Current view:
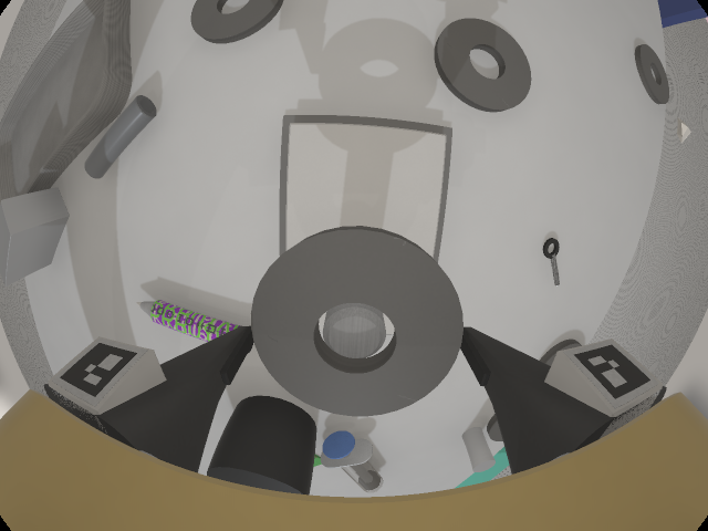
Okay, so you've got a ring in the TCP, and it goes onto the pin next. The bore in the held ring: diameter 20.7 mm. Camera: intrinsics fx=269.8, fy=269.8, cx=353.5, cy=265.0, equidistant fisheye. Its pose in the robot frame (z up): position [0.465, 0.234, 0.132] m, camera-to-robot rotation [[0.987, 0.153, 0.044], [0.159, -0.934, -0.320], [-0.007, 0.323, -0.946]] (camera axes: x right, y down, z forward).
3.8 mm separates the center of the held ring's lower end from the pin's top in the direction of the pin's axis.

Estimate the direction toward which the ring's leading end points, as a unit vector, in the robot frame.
[0.07, -0.06, -1.00]
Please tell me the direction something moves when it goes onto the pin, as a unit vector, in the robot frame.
[0.00, 0.00, -1.00]
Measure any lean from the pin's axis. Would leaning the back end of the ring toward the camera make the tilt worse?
Yes
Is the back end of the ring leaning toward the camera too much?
Yes
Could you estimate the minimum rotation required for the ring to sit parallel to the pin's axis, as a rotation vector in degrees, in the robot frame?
[3, 4, 0]
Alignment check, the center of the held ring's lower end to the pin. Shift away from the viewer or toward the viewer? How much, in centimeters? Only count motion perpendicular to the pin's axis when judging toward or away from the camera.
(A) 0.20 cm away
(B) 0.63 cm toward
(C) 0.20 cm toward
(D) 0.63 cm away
D
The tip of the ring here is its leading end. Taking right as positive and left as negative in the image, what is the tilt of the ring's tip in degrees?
4°
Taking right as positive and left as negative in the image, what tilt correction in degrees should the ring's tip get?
-4°
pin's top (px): (354,338)
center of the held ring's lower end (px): (356,327)
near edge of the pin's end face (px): (354,316)
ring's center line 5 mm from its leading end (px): (355,336)
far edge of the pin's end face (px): (354,358)
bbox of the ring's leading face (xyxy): [261, 226, 455, 400]
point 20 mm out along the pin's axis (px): (353,385)
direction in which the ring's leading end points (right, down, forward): [0.07, -0.26, 0.96]
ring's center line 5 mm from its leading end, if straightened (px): (356,337)
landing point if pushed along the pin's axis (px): (356,320)
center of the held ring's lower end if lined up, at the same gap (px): (354,346)
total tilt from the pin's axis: 5 degrees
